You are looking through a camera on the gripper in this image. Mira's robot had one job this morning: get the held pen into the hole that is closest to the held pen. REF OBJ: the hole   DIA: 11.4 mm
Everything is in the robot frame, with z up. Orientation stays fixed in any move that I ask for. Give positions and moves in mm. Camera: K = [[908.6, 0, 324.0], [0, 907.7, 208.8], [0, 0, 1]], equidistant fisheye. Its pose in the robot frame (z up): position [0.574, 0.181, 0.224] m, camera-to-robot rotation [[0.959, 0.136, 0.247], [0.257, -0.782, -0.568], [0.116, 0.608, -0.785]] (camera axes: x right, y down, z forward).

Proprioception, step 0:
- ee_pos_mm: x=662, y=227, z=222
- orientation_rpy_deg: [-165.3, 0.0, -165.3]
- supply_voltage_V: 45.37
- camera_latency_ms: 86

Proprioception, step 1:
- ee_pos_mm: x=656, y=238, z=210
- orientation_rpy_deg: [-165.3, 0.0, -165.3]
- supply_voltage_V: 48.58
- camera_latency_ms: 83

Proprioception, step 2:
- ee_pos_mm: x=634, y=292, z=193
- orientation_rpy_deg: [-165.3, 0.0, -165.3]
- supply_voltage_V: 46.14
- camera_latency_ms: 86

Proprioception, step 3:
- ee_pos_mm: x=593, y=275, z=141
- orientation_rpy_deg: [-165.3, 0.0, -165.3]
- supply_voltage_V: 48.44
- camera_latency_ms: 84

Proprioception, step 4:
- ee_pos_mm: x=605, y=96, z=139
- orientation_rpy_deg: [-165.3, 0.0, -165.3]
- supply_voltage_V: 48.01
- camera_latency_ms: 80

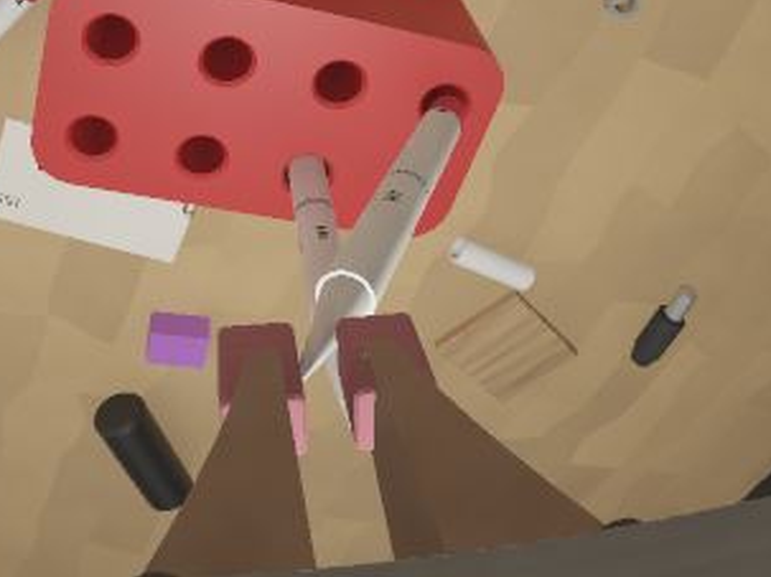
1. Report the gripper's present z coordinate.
139
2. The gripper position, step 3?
x=593, y=275, z=141
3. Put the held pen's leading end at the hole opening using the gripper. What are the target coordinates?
x=605, y=95, z=135
